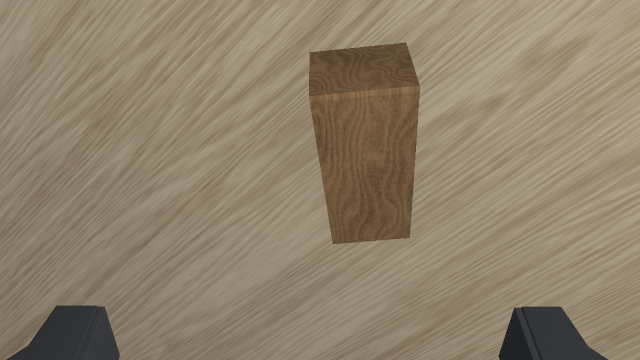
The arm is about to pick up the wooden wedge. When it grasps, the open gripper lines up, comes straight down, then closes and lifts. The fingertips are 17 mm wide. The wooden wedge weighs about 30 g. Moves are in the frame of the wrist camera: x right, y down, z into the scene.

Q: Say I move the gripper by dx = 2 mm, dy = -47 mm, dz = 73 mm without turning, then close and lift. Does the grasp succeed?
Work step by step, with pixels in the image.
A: Open fingertips: (192, 144) and (444, 146)
Their height above the table: 13 mm
Way in: clear.
The fingers overlap it by 12 mm from their tips.
Width at the pads: 32 mm
Once gripped, the pads press on it head-on.
Weight: about 30 g
Center of mass: (365, 142), 1 mm horizontally from the middle of where it's gripped
The pads can hold that.
Answer: Yes.

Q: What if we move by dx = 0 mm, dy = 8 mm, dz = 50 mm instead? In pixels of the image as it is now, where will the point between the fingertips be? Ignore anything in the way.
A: (313, 314)

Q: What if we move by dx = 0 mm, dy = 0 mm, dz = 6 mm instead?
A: (310, 324)

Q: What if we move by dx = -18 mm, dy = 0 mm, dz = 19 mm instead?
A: (240, 312)

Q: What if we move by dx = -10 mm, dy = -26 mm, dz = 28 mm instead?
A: (276, 209)
